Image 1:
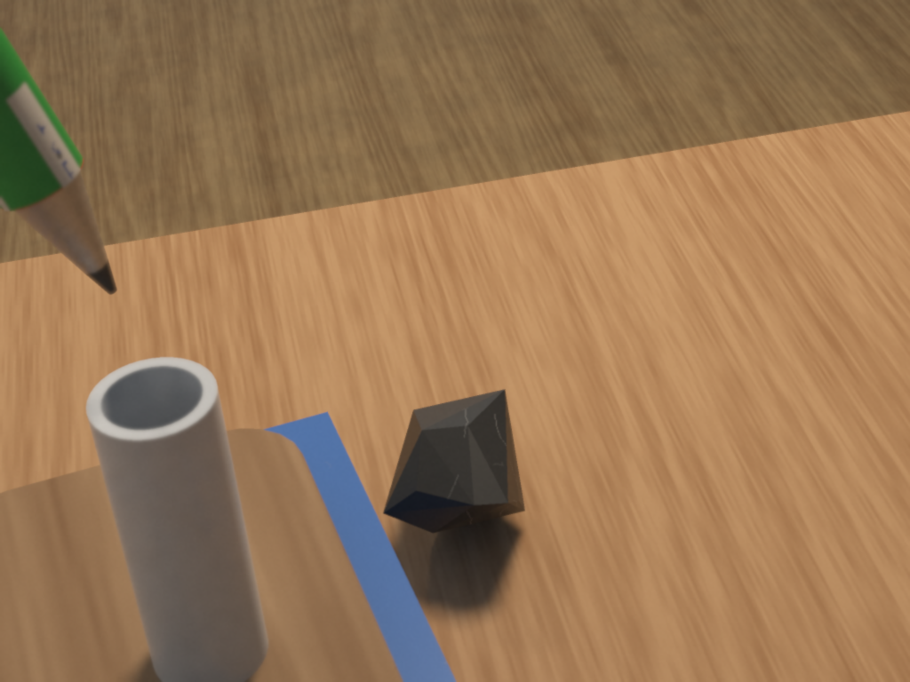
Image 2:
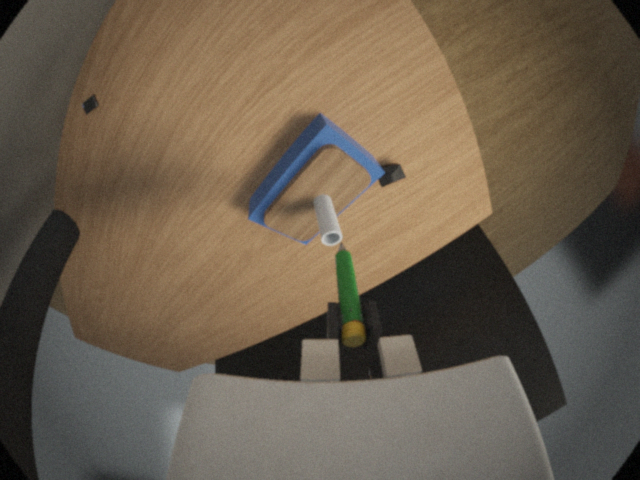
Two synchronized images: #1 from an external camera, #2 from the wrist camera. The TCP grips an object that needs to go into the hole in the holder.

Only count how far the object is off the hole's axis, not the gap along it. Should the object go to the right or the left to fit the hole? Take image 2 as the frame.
It should go to the left.
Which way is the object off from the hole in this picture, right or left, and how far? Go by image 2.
Right, 6.2 mm
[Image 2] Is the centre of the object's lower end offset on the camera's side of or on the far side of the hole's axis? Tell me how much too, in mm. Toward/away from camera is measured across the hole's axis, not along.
camera's side, 6.1 mm
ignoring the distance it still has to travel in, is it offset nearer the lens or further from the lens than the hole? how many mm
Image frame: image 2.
nearer the lens, 6.1 mm
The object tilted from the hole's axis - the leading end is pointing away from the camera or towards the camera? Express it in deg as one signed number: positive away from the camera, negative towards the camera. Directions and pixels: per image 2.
18
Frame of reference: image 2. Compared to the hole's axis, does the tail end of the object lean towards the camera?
yes
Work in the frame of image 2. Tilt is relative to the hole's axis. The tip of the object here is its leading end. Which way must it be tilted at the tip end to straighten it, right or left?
left
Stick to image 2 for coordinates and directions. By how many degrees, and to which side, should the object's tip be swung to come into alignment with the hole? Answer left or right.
5 degrees, left
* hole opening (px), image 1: [151, 397]
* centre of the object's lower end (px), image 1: [112, 291]
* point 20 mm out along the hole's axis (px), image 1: [123, 273]
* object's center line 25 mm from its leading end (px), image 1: [12, 138]
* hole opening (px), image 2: [331, 238]
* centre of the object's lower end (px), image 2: [341, 242]
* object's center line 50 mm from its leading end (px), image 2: [347, 287]
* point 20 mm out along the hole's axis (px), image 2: [336, 257]
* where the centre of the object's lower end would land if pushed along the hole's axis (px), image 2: [338, 231]
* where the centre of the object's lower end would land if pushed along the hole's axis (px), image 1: [130, 363]
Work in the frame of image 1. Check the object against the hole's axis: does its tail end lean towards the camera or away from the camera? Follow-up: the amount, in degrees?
away, 6°
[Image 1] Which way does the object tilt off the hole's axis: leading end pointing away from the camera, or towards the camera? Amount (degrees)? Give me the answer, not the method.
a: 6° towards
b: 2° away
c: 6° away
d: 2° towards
a
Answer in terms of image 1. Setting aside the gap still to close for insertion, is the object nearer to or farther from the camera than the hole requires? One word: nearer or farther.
farther
